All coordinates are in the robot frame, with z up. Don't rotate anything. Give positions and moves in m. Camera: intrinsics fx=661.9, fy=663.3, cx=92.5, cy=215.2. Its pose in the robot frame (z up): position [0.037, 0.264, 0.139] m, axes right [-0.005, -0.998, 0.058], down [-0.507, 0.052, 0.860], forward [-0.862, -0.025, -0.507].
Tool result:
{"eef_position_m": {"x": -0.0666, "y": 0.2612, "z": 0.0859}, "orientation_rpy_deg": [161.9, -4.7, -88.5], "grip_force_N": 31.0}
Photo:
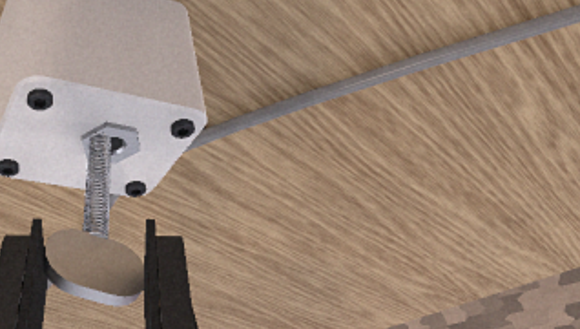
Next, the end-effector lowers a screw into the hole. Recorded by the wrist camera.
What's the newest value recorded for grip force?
31.0 N

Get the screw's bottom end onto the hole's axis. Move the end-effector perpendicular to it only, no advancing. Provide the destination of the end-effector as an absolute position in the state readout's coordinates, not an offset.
{"x": -0.0716, "y": 0.2584, "z": 0.0859}
